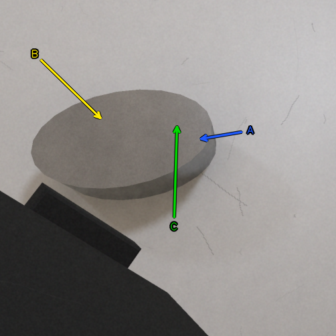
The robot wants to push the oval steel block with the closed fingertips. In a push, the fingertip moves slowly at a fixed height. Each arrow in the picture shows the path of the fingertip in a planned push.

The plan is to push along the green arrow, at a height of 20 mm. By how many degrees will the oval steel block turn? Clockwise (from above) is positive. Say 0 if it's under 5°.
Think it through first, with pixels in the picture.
The push goes from [174, 217] to [177, 126].
In the picture, it goes mostly up.
The center of mass is at [130, 147].
The push's line passes right of the center of mass.
Pushing up, right of the center of mass, turns it counterclockwise.
Answer: -37
